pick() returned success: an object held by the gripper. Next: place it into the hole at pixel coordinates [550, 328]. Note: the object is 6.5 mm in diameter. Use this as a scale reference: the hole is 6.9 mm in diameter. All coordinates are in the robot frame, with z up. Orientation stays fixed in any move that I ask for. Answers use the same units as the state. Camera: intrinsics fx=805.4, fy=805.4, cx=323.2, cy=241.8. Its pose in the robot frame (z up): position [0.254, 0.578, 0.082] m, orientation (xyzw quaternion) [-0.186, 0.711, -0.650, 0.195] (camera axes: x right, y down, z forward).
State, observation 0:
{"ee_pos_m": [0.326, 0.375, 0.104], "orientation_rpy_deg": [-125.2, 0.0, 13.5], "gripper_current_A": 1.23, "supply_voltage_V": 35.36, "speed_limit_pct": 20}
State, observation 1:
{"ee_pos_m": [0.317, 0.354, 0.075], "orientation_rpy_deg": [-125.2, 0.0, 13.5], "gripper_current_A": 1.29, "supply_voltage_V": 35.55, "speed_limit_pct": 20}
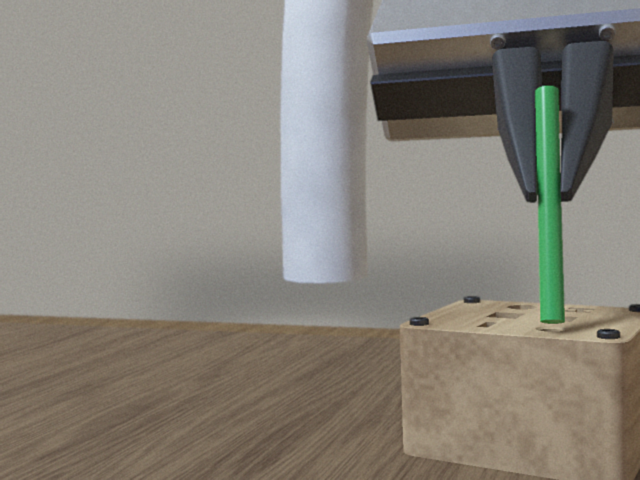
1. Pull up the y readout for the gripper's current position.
0.354 m
